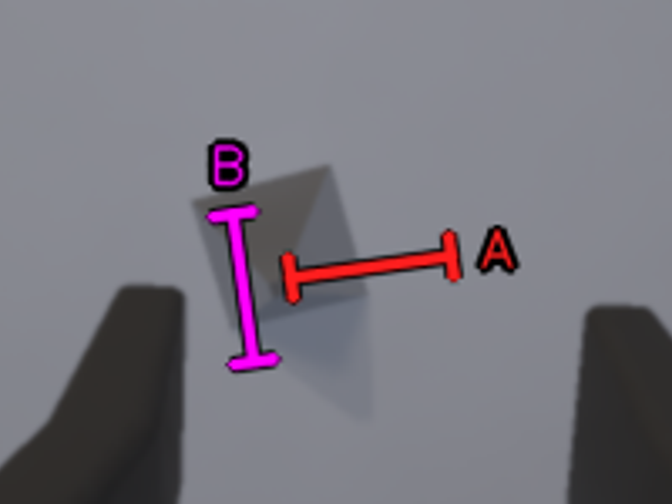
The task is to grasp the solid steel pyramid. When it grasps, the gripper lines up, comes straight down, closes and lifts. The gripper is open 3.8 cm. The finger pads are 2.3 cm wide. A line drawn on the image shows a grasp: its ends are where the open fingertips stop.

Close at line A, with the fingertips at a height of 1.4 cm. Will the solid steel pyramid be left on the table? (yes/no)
yes
